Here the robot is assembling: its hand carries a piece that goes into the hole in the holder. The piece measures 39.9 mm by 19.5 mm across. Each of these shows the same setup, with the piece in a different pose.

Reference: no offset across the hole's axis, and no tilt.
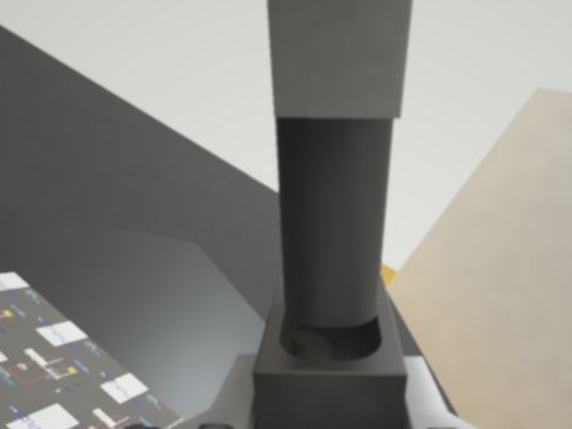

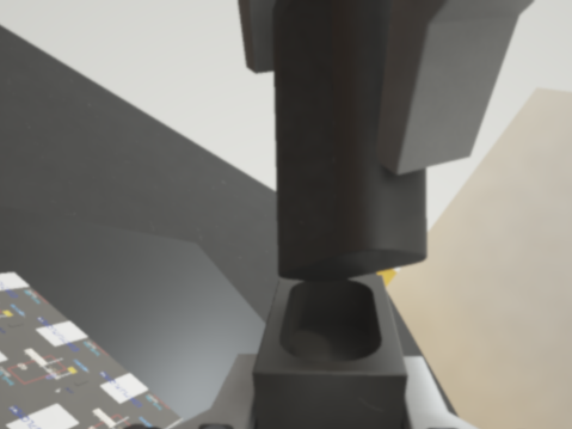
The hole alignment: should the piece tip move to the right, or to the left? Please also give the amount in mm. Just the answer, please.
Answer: left, 3 mm
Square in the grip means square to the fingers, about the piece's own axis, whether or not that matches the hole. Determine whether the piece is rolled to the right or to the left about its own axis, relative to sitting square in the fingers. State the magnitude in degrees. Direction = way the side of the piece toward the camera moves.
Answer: left, 4°
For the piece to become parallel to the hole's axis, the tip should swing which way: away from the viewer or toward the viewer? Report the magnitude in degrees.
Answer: away, 31°

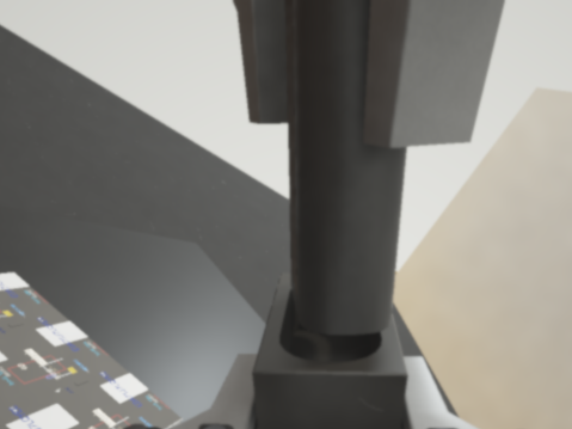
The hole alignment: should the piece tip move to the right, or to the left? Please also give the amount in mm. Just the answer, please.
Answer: left, 1 mm
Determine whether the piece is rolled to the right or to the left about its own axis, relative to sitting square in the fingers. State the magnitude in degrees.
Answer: left, 23°
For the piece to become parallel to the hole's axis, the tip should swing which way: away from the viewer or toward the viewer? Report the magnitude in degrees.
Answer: away, 7°

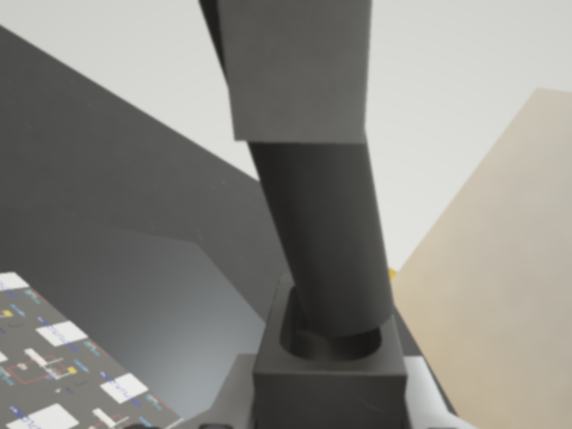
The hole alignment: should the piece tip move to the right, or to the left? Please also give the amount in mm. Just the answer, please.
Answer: left, 4 mm
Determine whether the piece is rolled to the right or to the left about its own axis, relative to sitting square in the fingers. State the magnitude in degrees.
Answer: left, 1°
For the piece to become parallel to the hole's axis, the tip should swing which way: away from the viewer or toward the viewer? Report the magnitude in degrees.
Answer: toward, 8°

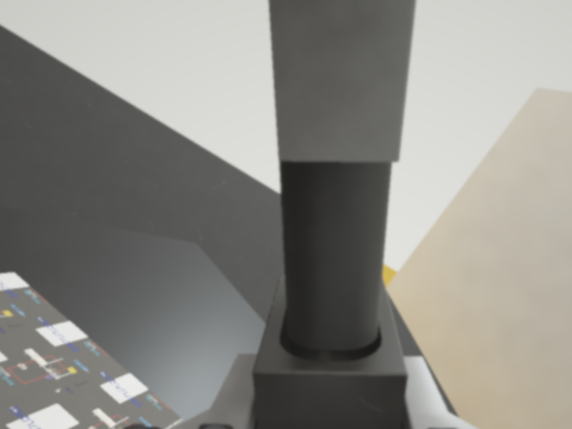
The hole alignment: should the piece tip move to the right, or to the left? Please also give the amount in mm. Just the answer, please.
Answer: 0 mm
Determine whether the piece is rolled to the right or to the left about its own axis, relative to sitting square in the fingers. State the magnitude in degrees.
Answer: 0°
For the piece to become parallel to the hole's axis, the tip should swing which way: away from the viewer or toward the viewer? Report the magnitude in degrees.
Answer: 0°

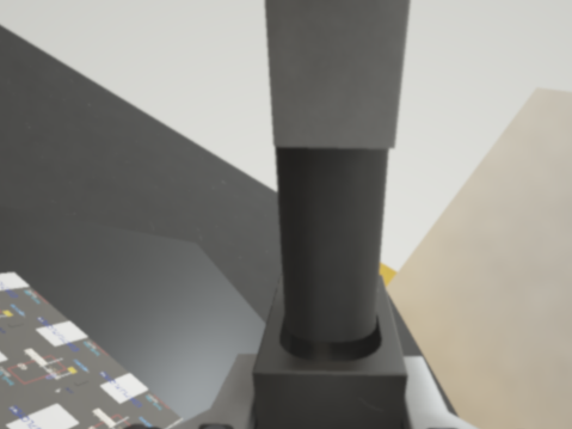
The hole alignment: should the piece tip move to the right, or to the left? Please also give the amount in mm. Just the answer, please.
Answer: 0 mm
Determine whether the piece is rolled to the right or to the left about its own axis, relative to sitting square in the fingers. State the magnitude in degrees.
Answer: 0°
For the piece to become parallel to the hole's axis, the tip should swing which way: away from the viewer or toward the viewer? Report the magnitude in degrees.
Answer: 0°

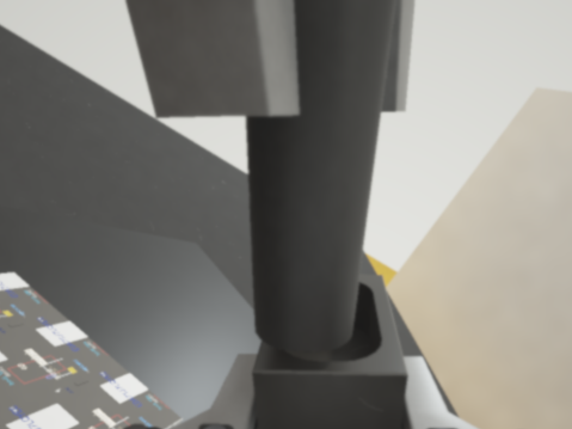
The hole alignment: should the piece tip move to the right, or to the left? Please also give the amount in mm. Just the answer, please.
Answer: right, 6 mm
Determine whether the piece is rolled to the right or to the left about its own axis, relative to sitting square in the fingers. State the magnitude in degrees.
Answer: right, 27°
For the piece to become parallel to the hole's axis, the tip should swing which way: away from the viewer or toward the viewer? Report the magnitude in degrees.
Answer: toward, 5°

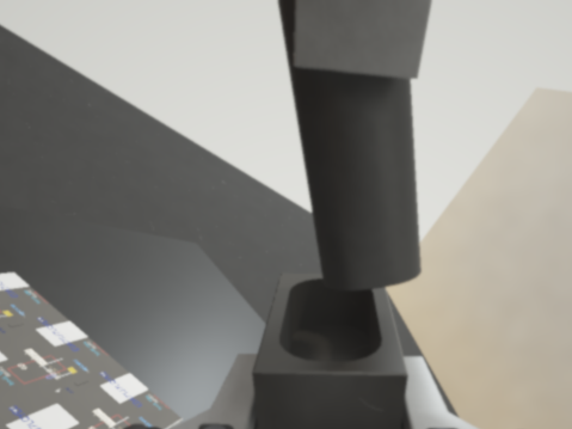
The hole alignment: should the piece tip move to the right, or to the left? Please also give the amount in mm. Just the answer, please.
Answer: left, 8 mm
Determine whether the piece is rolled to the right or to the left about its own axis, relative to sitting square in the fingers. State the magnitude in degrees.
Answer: right, 1°
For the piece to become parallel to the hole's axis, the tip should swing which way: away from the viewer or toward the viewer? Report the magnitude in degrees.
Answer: away, 7°
